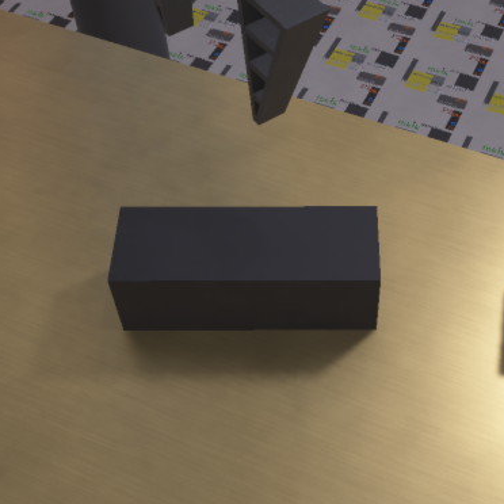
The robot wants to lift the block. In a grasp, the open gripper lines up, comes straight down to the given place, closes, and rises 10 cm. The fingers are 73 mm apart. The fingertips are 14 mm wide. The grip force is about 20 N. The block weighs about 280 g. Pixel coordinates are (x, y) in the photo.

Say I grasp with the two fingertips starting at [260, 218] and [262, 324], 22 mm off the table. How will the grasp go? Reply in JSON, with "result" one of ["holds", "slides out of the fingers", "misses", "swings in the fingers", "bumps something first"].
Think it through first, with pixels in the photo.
Way in: clear.
The fingers overlap it by 24 mm from their tips.
Width at the pads: 50 mm
Once gripped, the pads press on it head-on.
Weight: about 280 g
Center of mass: [249, 268], 6 mm horizontally from the middle of where it's gripped
The pads can hold that.
Answer: {"result": "holds"}
